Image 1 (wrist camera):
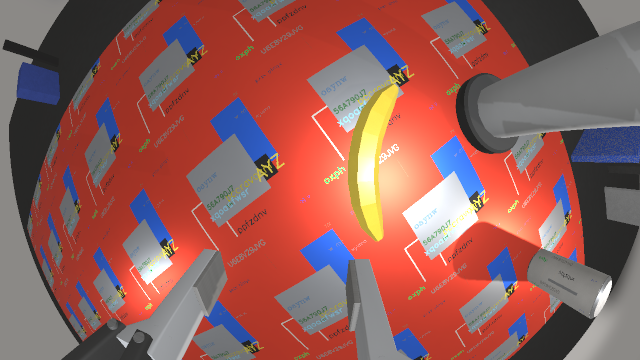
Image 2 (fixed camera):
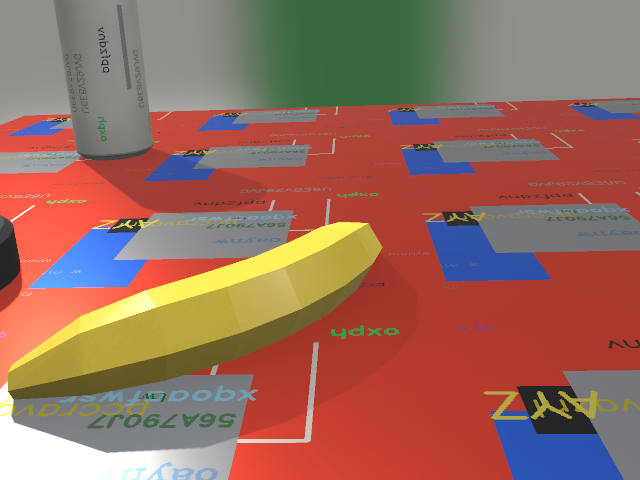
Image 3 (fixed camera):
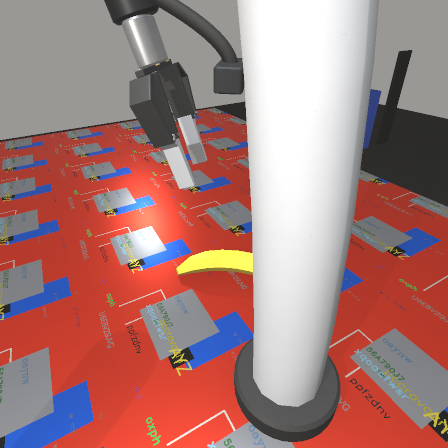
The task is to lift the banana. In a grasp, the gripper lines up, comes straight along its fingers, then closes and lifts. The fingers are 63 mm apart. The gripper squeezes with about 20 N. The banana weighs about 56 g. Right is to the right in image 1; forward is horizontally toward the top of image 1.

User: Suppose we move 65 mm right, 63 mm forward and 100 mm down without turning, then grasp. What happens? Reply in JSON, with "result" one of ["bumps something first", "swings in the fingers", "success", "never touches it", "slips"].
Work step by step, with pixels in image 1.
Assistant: Open fingertips: [339, 153] and [407, 155]
Their height above the table: 11 mm
Way in: clear.
The fingers overlap it by 17 mm from their tips.
Width at the pads: 29 mm
Once gripped, the pads press on it about 15° from head-on.
Weight: about 56 g
Center of mass: [370, 158]
The pads can hold that.
Answer: {"result": "success"}
